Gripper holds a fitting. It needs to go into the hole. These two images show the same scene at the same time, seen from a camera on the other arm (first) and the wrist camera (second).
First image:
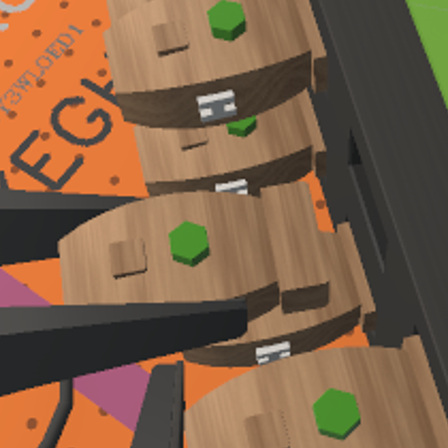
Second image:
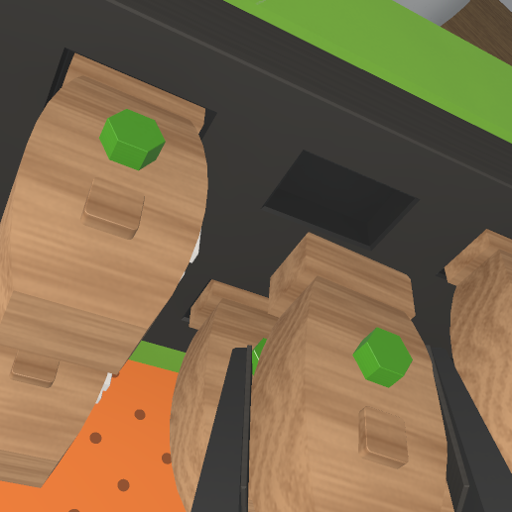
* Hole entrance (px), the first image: [366, 200]
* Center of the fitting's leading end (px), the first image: [318, 243]
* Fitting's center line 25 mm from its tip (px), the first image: [219, 261]
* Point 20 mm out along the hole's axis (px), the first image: [286, 219]
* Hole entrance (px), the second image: [339, 204]
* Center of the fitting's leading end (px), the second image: [340, 273]
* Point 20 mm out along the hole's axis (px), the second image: [346, 269]
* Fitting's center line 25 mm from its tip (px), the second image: [342, 365]
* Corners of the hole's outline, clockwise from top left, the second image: [304, 153], [415, 200], [370, 248], [264, 208]
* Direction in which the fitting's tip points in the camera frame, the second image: [0.04, -0.69, 0.72]
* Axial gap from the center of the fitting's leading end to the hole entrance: 13.2 mm
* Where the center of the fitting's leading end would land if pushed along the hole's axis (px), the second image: [336, 232]
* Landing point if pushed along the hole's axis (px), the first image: [370, 230]

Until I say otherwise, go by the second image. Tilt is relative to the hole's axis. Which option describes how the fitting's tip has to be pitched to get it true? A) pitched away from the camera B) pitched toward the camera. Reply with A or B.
B

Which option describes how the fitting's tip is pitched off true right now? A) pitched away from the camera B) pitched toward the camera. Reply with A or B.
A

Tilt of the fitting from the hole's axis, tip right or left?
Right

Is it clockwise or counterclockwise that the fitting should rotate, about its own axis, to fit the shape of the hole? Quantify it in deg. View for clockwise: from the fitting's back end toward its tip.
0°

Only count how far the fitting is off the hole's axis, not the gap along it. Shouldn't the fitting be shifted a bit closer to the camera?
Yes

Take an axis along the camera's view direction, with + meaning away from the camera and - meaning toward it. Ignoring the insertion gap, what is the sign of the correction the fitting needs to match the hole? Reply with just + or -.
-

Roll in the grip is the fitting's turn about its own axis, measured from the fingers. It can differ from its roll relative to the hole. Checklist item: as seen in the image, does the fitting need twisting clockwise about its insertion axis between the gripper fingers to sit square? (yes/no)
No

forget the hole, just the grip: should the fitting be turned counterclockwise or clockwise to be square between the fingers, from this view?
counterclockwise

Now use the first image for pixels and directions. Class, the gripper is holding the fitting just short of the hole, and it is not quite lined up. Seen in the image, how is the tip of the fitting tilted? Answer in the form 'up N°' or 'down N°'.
down 3°
